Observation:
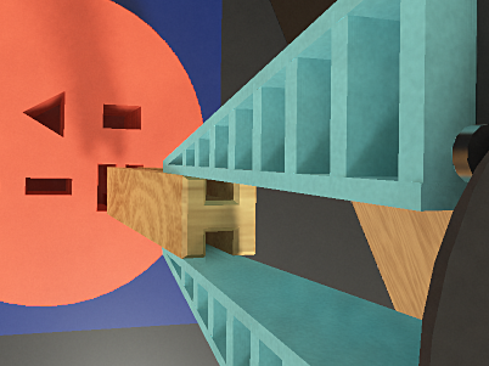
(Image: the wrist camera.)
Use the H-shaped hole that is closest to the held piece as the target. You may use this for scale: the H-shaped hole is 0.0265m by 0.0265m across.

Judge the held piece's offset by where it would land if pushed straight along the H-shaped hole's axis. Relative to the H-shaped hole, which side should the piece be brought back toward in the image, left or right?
Right
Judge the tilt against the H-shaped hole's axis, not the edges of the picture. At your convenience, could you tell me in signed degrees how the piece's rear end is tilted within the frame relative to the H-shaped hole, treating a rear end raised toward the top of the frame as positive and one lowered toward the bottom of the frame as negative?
-2°
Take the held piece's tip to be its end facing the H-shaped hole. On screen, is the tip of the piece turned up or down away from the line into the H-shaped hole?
up
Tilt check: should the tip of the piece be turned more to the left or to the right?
right
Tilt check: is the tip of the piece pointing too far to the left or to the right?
left
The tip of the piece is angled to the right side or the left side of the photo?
It is angled to the left side.
